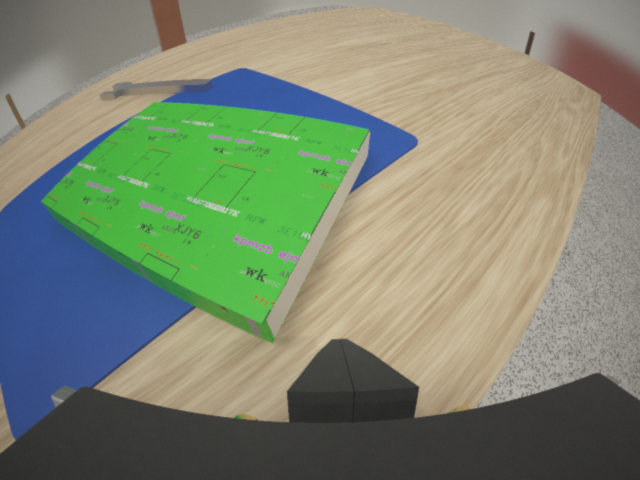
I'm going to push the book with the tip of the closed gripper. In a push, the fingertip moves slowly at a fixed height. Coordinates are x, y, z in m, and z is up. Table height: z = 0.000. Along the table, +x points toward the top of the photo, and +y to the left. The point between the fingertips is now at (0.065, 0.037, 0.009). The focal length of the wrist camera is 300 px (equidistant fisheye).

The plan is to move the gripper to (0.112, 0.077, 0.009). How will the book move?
It slides along with almost no turn.

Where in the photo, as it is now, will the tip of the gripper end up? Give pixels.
(245, 245)

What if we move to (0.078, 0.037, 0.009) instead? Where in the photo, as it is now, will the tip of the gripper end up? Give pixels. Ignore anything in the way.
(338, 318)

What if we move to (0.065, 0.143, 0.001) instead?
(105, 338)
